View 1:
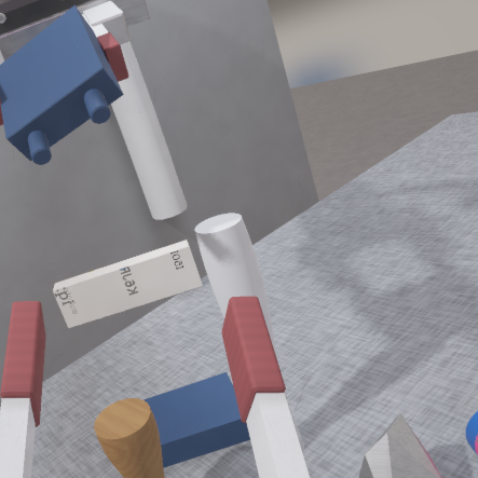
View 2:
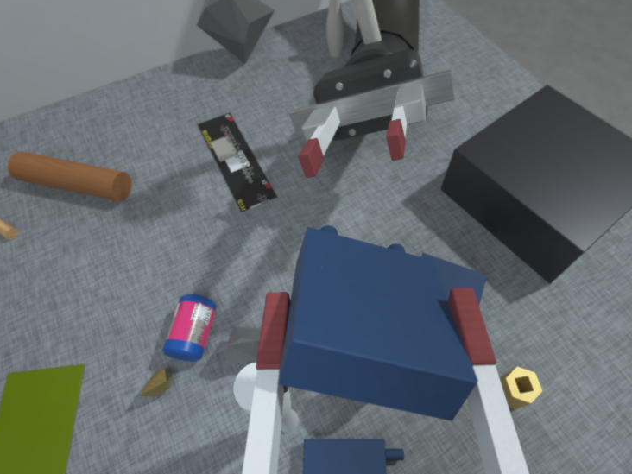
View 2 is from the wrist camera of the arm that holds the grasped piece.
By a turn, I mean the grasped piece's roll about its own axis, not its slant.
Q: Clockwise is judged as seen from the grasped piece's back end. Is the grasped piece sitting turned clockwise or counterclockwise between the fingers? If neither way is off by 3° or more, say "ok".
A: Clockwise
